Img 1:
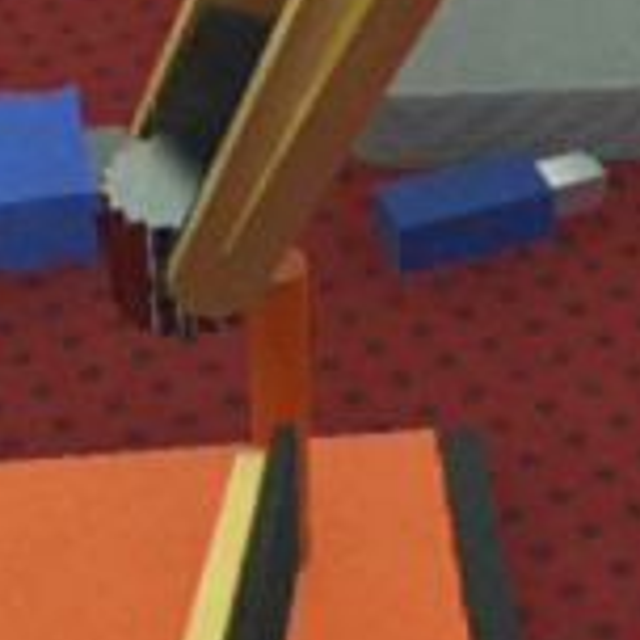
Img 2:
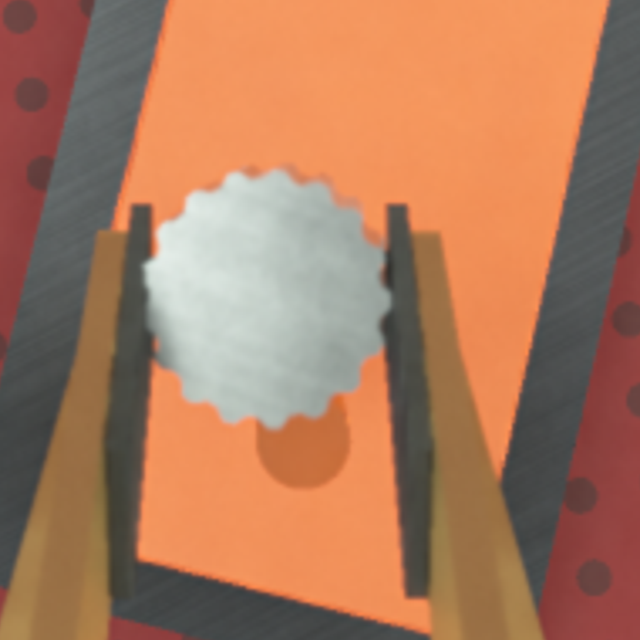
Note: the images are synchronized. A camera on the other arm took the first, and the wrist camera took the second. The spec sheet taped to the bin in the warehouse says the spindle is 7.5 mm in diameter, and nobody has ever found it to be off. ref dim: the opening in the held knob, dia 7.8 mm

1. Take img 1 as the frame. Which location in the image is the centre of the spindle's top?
[277, 263]
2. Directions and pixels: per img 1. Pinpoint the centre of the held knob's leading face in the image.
[184, 287]
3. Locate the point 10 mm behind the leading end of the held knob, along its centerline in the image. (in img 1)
[180, 227]
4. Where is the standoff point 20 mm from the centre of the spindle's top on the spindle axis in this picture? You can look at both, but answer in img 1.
[274, 137]
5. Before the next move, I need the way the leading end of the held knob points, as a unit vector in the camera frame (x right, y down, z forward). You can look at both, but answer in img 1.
[-0.05, 0.80, 0.59]
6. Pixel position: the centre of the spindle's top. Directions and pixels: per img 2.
[303, 440]
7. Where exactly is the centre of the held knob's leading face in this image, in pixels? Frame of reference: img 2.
[276, 277]
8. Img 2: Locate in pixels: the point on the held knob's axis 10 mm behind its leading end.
[270, 288]
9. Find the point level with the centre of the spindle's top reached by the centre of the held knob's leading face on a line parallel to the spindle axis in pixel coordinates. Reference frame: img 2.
[276, 275]
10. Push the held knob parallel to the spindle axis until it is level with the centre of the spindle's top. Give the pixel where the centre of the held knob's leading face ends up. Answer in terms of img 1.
[184, 296]
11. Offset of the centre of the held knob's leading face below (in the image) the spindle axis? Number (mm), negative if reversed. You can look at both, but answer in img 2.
-13
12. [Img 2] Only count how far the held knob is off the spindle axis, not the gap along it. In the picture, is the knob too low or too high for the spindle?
It's too high in the picture.
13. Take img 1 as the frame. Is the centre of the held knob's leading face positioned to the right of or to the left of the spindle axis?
left
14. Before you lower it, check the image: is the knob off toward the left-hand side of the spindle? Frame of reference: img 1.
Yes
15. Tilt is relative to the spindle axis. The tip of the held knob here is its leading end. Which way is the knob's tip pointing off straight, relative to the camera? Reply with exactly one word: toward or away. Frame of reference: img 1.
away
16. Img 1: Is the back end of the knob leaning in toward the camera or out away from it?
toward
